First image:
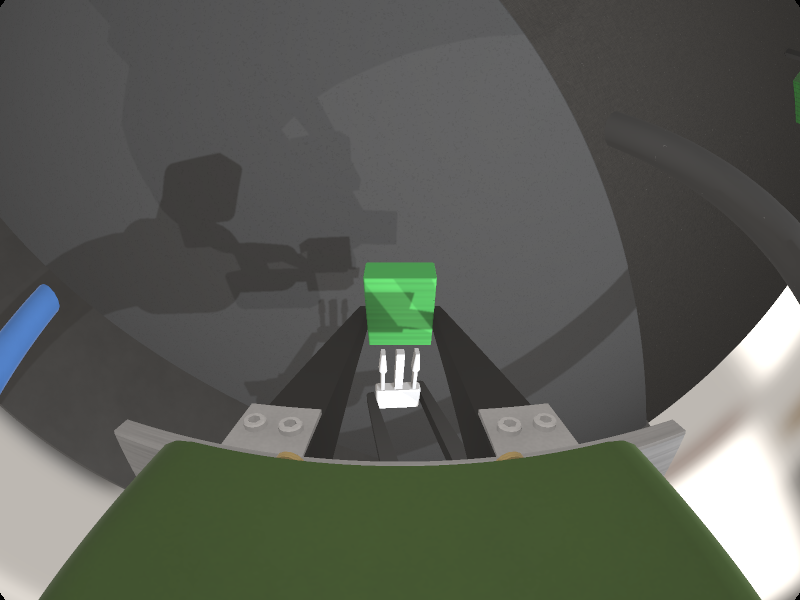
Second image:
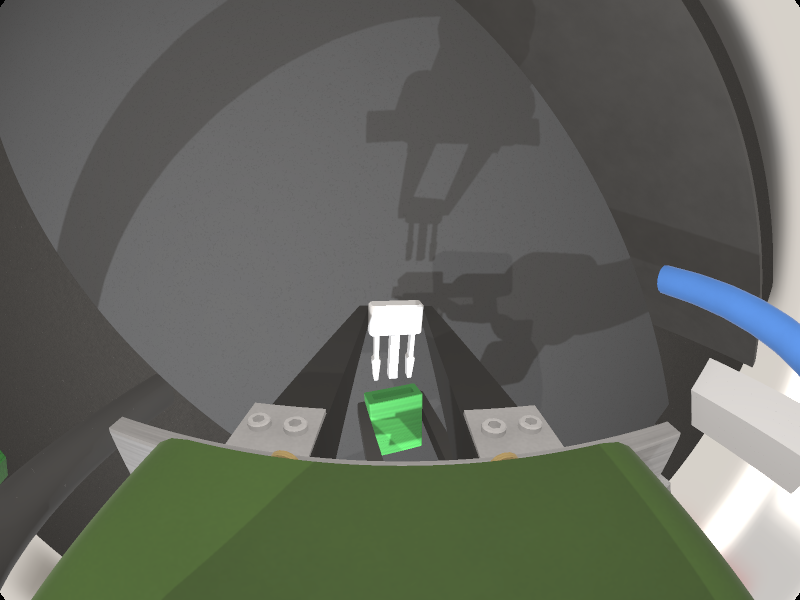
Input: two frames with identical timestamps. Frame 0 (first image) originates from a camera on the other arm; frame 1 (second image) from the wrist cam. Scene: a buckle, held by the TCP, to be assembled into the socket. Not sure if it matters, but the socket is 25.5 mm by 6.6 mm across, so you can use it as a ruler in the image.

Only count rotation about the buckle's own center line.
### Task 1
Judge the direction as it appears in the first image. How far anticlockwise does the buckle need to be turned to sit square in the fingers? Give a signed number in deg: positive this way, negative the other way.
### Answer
13

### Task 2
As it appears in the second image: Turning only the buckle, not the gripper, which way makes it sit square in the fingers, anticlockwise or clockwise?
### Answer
Clockwise

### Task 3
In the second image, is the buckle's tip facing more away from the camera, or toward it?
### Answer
Away
